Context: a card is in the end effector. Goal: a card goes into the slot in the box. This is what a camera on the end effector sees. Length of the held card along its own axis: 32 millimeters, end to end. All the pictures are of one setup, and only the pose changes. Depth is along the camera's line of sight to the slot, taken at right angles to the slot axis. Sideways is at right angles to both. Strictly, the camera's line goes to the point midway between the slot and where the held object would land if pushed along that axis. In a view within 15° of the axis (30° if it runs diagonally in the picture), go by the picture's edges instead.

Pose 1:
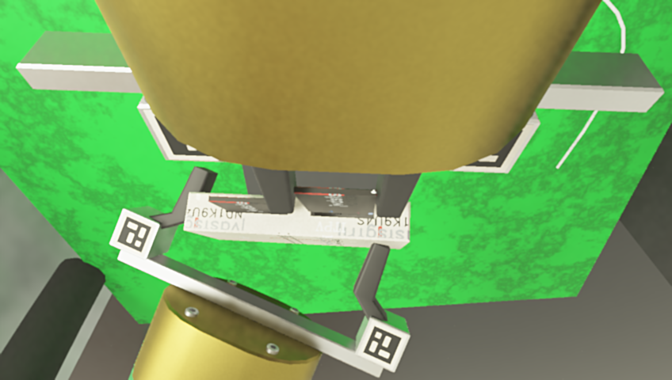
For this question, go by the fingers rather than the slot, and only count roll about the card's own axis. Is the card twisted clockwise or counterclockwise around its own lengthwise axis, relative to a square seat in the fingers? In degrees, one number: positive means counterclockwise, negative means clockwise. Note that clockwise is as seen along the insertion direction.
-1

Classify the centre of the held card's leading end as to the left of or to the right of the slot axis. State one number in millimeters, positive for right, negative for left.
-0.1

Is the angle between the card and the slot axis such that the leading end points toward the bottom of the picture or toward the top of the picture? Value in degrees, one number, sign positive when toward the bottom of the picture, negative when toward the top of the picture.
0
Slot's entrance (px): [342, 213]

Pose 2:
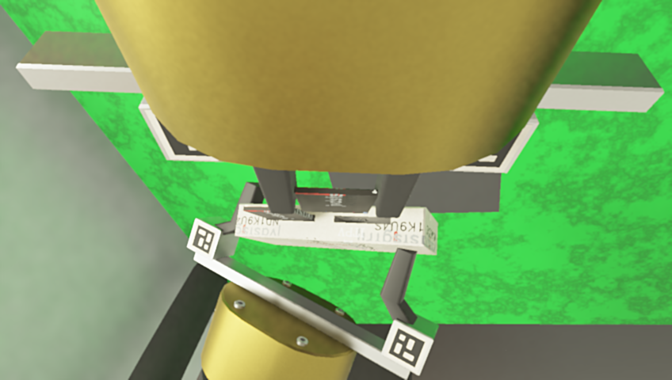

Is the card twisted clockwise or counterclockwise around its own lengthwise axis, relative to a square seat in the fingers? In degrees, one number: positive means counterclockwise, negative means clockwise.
0

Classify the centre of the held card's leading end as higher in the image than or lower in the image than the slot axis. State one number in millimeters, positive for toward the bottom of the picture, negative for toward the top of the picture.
1.6

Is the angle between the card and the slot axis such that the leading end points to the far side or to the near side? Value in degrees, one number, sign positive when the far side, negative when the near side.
20
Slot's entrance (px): [361, 219]

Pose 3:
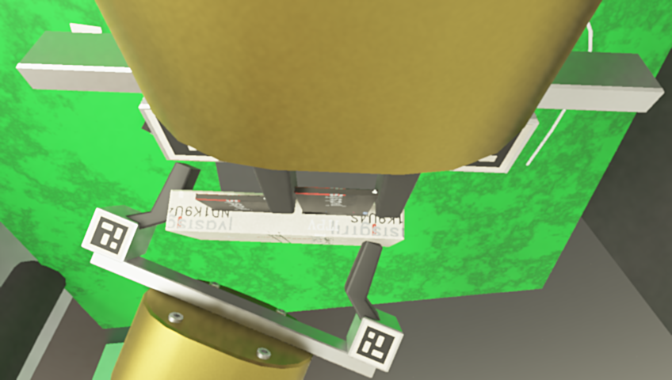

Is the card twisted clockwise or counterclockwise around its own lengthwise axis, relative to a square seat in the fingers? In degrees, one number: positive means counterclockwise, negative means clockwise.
0

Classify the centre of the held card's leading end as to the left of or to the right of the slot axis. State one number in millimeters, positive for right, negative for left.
0.0

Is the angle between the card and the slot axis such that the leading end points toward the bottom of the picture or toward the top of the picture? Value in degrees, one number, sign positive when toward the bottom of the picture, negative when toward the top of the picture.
0
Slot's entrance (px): [335, 211]

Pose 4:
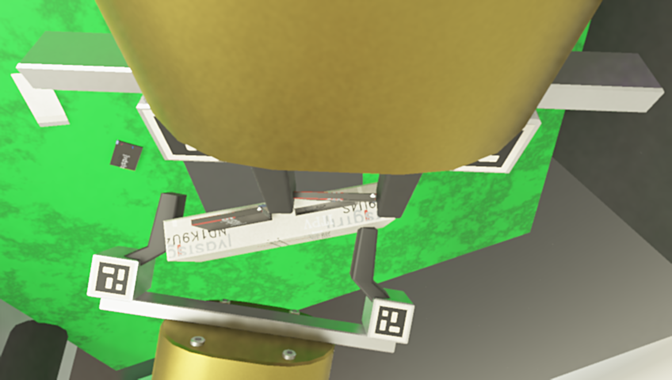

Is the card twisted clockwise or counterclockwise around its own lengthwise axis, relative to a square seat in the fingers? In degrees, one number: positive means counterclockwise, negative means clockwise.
0

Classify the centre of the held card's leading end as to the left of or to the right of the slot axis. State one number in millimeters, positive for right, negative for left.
6.6

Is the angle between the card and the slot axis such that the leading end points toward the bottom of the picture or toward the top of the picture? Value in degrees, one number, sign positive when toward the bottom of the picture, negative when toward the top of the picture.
-8
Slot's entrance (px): [326, 206]

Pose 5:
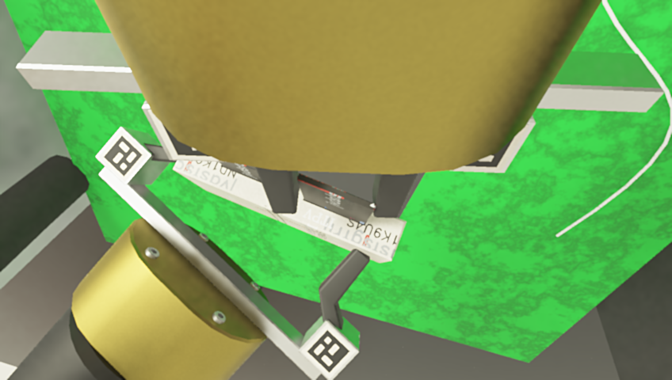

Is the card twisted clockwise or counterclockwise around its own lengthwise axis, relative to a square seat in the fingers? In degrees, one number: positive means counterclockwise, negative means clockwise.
-20

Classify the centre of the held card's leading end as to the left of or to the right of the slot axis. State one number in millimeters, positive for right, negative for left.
-0.1

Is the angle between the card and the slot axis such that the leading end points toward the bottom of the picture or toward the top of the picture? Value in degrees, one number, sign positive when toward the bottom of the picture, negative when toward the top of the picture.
0
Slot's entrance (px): [335, 209]

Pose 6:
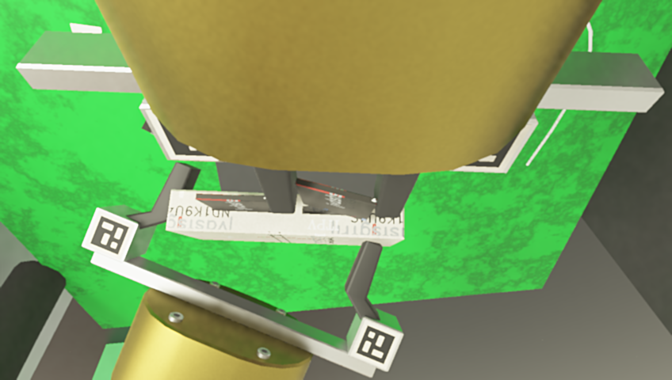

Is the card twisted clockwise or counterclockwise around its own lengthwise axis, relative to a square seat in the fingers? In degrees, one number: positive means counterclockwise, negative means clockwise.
-13

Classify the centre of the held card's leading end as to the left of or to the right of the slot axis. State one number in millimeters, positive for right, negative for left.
0.0

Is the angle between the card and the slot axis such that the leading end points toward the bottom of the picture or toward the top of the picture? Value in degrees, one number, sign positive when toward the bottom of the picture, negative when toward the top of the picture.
0
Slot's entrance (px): [335, 211]
